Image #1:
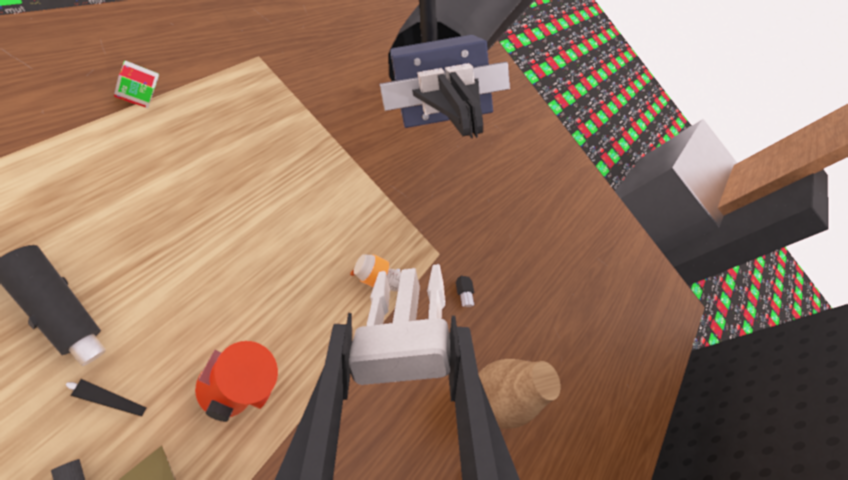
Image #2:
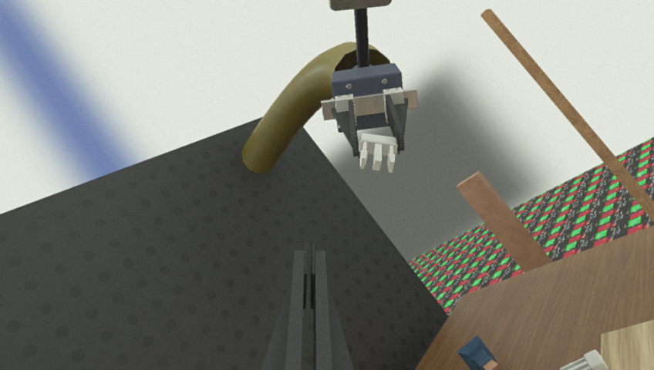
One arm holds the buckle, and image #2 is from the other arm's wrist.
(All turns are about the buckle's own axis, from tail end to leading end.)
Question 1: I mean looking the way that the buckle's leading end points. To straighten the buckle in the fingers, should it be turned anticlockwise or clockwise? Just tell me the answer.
Clockwise
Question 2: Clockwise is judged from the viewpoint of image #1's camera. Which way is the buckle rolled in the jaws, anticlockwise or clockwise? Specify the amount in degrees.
Anticlockwise, 13.8°
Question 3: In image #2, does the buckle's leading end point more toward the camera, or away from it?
Toward
